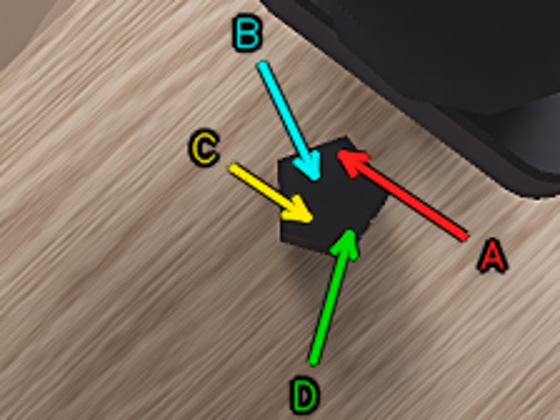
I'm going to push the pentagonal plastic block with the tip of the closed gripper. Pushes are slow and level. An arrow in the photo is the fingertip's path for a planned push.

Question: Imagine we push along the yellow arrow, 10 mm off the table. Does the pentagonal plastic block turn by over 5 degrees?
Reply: Yes.
